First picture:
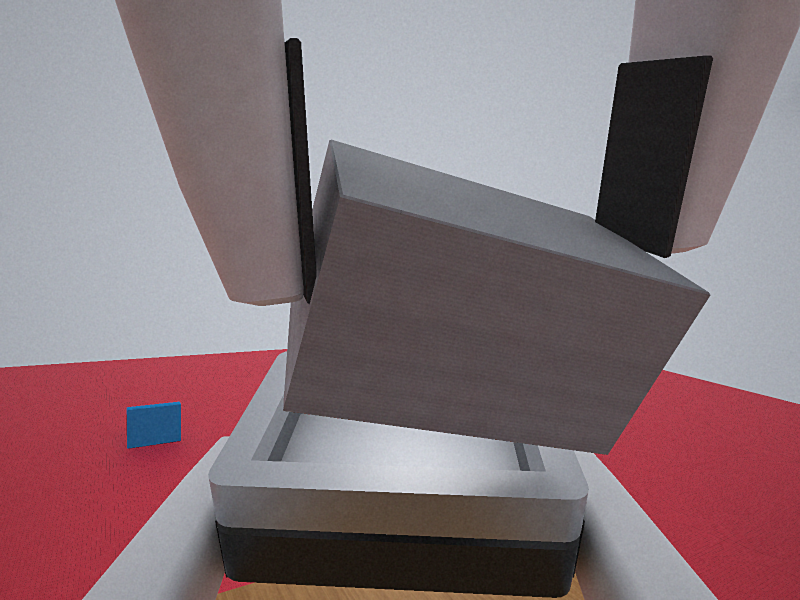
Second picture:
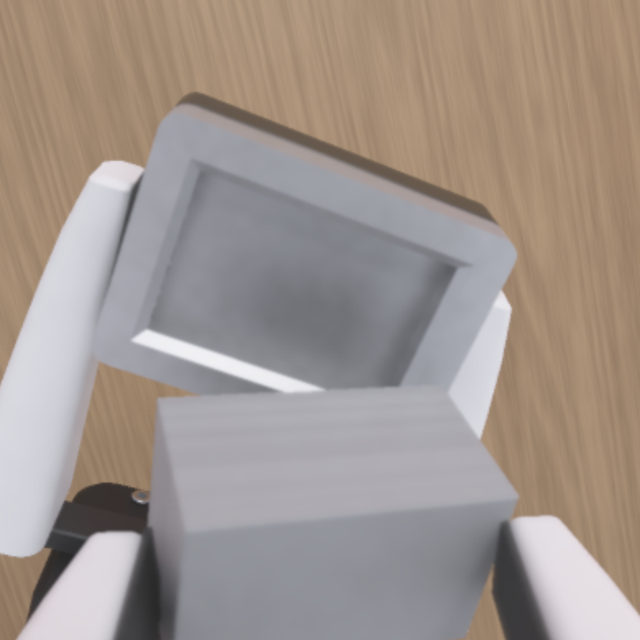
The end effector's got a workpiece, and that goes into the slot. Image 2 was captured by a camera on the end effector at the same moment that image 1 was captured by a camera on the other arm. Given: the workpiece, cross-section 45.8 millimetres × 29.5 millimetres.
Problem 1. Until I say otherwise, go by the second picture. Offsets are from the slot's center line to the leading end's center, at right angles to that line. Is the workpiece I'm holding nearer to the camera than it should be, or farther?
It's farther than it should be.
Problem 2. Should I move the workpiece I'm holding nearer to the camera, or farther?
I should move it nearer.
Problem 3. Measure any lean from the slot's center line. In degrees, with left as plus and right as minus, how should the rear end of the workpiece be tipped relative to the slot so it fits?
+16°
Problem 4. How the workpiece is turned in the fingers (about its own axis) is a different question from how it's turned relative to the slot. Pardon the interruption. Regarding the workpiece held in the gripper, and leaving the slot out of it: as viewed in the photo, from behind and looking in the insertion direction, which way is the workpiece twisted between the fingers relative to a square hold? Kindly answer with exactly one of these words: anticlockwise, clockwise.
clockwise
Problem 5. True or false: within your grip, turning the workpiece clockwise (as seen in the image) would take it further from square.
True
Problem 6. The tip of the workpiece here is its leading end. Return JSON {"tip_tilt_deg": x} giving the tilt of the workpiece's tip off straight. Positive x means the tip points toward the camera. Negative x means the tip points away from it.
{"tip_tilt_deg": 8}
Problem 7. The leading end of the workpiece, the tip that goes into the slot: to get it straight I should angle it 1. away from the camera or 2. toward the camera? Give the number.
1
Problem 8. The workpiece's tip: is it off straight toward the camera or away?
Toward, by 8°.
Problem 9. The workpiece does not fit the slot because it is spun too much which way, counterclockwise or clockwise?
counterclockwise
